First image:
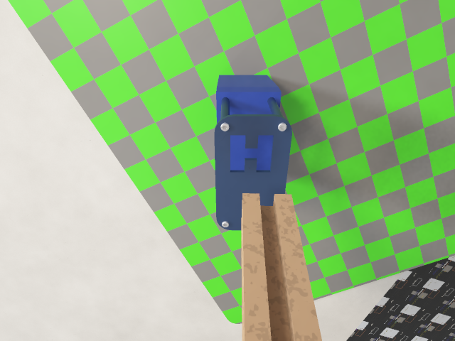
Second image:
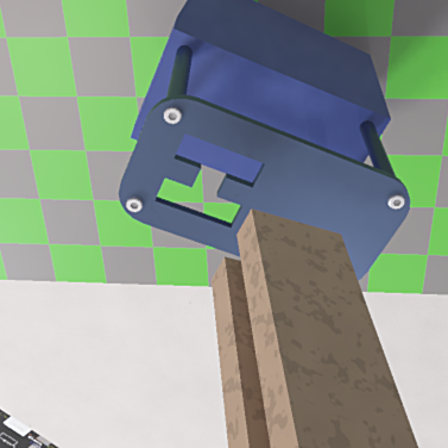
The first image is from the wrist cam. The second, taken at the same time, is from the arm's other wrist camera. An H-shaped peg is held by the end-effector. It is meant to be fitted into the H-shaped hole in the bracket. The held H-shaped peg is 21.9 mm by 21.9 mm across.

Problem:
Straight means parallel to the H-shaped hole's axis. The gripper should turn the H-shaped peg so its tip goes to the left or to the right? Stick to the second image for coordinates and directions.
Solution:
So the tip goes to the right.

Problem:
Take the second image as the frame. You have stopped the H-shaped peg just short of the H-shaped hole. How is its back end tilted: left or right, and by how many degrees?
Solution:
Right, 6°

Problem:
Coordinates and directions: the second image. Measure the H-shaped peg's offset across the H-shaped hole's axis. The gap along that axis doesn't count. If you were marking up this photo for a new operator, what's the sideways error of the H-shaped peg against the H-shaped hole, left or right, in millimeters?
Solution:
Right, 15.6 mm

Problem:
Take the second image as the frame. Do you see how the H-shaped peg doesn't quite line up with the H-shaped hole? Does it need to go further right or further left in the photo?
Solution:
It needs to go further left.

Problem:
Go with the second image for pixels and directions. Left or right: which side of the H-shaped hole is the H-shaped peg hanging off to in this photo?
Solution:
right

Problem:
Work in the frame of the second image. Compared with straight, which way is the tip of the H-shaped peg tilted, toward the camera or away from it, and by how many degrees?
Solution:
Toward the camera, 5°

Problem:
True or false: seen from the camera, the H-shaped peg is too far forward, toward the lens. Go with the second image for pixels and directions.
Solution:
False

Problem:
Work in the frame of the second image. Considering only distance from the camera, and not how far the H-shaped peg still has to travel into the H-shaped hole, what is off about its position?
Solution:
It is too far from the camera
